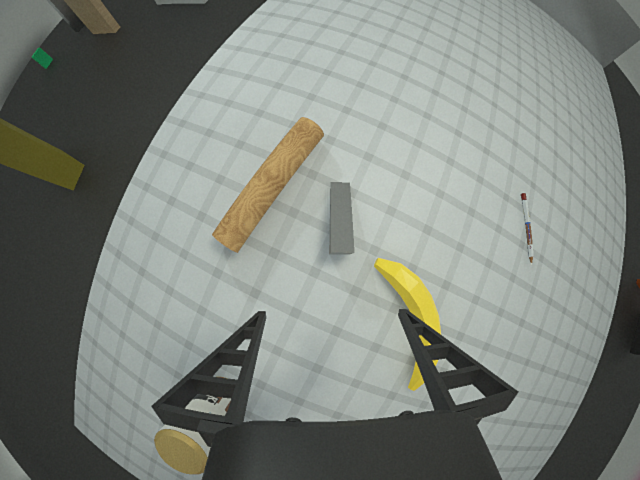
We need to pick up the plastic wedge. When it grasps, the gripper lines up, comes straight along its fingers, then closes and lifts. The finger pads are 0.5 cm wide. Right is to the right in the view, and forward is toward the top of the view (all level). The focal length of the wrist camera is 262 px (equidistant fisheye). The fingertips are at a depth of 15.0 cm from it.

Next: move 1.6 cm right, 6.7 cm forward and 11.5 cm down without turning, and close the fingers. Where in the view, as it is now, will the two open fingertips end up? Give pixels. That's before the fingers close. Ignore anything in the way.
(303, 229) and (379, 229)

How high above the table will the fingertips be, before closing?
2.7 cm

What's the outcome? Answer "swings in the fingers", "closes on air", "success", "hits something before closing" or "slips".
success

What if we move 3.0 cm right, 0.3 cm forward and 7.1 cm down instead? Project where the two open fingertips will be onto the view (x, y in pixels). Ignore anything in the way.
(316, 296) and (406, 293)

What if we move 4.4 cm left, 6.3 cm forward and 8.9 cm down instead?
(239, 229) and (322, 229)

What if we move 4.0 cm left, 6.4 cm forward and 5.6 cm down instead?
(233, 223) and (328, 222)

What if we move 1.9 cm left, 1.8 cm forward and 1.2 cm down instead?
(241, 283) and (365, 283)
